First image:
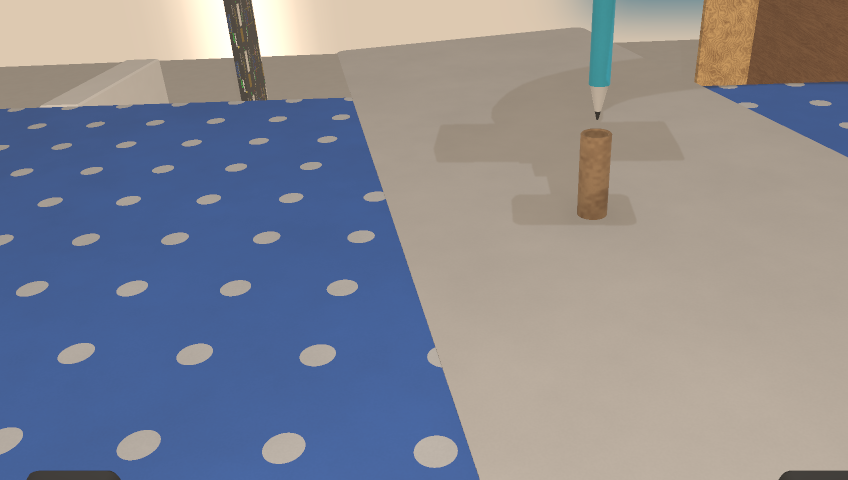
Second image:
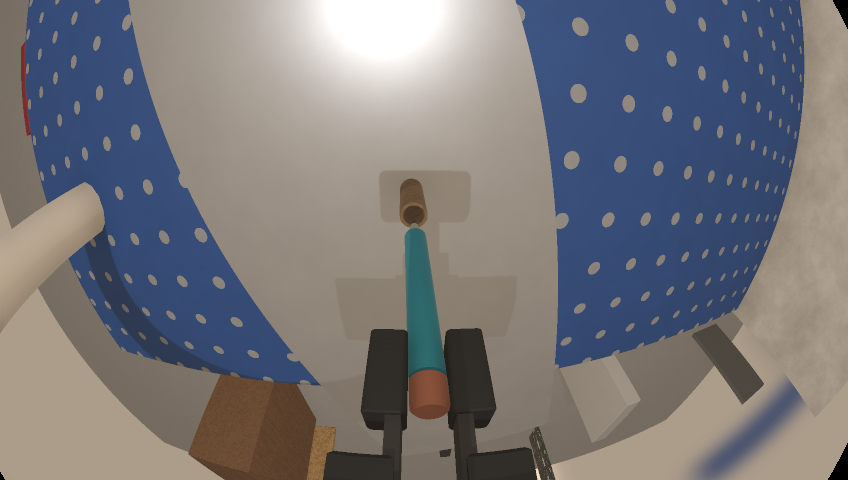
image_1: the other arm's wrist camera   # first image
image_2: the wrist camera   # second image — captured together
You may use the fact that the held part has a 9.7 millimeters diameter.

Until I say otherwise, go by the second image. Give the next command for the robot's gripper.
It's lined up and straight, so guide it straight in.
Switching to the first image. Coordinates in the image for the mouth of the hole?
(596, 133)
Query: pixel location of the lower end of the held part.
(597, 119)
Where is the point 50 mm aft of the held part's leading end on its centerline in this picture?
(603, 9)
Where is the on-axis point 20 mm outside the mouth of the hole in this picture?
(598, 91)
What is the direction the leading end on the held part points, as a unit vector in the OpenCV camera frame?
[0.06, 0.88, 0.46]
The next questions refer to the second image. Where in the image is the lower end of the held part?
(413, 221)
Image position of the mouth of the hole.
(413, 215)
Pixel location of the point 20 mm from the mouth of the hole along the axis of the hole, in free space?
(415, 233)
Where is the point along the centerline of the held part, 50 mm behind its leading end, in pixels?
(419, 281)
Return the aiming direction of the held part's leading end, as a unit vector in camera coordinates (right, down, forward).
[-0.04, -0.47, 0.88]
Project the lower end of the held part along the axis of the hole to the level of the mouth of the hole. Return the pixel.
(413, 216)
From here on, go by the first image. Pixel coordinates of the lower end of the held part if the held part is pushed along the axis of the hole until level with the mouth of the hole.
(596, 133)
